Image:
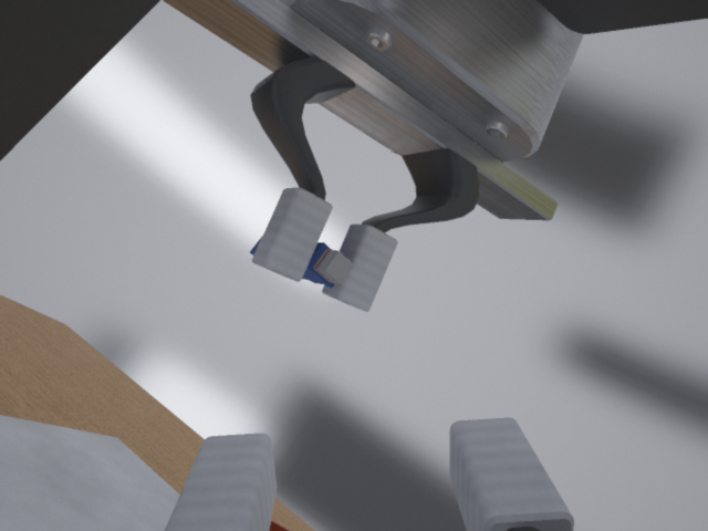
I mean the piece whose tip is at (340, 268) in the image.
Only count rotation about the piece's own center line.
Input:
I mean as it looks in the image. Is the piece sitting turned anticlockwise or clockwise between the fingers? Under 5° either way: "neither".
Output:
clockwise

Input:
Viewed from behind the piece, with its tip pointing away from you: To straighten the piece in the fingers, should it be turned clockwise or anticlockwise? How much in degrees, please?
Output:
clockwise, 14.7°

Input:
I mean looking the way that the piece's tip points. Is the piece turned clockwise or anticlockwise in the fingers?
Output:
anticlockwise

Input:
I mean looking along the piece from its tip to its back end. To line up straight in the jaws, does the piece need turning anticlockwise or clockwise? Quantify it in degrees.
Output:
anticlockwise, 14.7°
